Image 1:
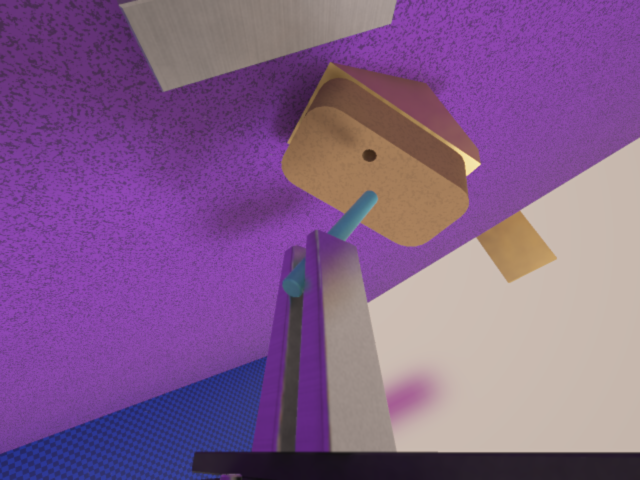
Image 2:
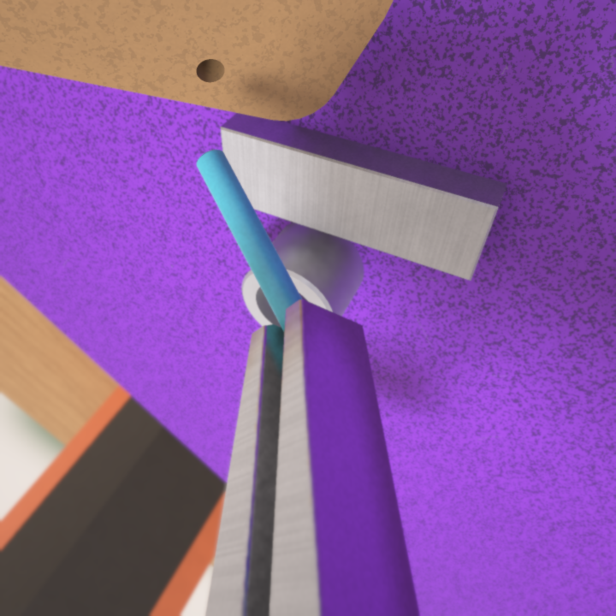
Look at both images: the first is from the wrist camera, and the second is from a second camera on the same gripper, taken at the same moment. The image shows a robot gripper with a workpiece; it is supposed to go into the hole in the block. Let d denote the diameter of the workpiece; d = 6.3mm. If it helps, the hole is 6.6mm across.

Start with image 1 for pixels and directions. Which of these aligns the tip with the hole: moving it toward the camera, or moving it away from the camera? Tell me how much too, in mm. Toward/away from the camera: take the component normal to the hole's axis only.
Toward, 1.9 mm

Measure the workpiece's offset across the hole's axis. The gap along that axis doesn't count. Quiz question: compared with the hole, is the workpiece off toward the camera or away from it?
Away from it

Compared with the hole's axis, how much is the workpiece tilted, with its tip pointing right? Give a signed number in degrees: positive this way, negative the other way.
+15.6

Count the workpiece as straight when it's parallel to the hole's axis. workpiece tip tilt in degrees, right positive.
15.6

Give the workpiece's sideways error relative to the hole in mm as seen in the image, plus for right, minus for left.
+4.3 mm

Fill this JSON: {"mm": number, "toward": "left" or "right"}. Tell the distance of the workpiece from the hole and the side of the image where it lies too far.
{"mm": 4.3, "toward": "right"}

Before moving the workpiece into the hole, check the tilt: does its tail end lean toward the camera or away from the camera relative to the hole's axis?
Toward
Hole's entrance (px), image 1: (369, 155)
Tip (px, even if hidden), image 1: (370, 197)
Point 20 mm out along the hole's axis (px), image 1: (363, 182)
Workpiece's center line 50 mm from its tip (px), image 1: (309, 267)
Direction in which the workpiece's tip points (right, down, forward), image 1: [0.47, -0.50, 0.73]
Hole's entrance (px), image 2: (210, 70)
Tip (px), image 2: (209, 157)
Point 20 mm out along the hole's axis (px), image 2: (225, 138)
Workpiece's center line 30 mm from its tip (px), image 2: (275, 281)
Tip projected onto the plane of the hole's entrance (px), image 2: (191, 66)
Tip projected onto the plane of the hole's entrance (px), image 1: (378, 161)

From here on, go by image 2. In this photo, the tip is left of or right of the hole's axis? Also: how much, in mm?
Left, 4.2 mm
